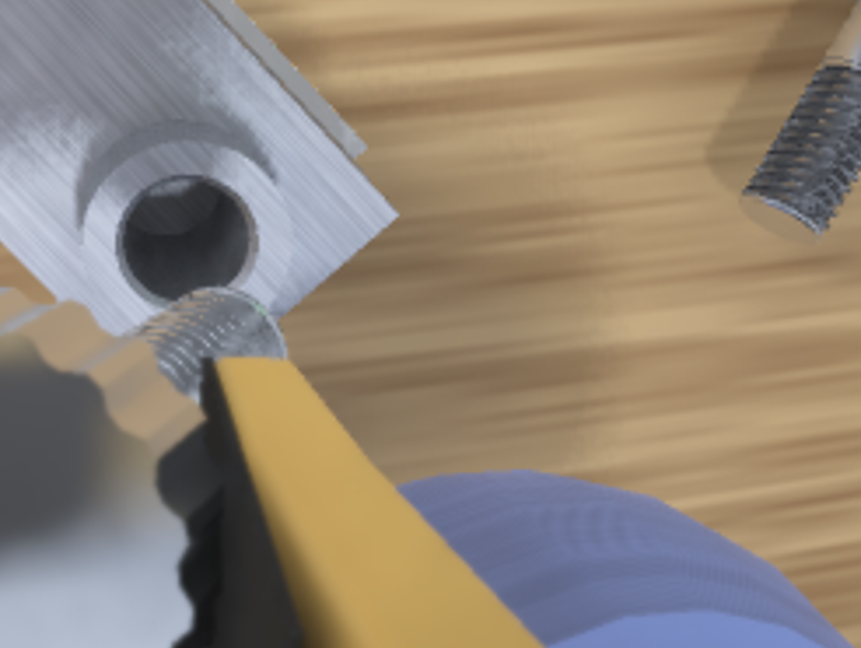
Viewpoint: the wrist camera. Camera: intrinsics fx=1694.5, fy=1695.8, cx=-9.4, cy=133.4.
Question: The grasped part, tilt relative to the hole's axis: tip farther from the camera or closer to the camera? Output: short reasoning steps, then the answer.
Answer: Tip at [223, 353]
30 mm back along its center line: [79, 464]
If it were straight, that would be at [273, 504]
The difference has a component of 76.6 px closer to the camera
At about 13.85 px/mm, that's 76.6 / 13.85 = 5.5 mm
Its back end leans asin(5.5 / 30) = 11° that way, so its tip points farther from the camera
=> farther
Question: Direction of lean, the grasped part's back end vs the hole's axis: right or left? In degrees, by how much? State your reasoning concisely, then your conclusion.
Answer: Tip at [223, 353]
30 mm back along its center line: [79, 464]
If it were straight, that would be at [273, 504]
The difference has a component of 173.2 px left
At about 14.76 px/mm, that's 173.2 / 14.76 = 11.7 mm
Its back end leans asin(11.7 / 30) = 23° that way, so its tip points right
=> left, 23°
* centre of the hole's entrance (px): [186, 243]
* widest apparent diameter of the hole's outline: 127 px
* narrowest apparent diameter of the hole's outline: 121 px
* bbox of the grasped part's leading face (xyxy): [160, 286, 290, 419]
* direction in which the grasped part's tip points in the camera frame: [0.45, -0.14, 0.88]
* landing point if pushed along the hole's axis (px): [187, 241]
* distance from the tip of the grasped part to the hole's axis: 0.3 mm
